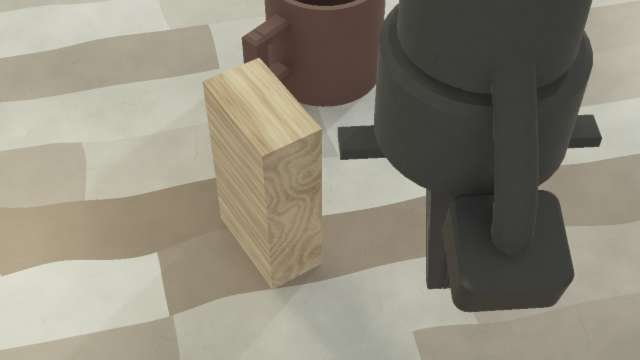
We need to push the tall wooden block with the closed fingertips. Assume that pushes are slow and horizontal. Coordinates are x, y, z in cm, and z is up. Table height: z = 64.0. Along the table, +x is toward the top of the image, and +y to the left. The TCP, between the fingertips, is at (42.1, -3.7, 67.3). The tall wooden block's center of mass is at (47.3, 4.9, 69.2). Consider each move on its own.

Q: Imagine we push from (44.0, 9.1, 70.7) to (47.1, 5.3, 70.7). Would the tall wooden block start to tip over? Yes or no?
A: Yes

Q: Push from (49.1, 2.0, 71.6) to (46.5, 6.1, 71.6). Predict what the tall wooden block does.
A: It starts to tip over.

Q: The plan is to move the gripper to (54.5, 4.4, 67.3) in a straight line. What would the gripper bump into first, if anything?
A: Nothing

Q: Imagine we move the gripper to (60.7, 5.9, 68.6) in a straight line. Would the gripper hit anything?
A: Yes

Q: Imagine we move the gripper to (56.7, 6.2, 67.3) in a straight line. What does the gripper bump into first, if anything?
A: The mug
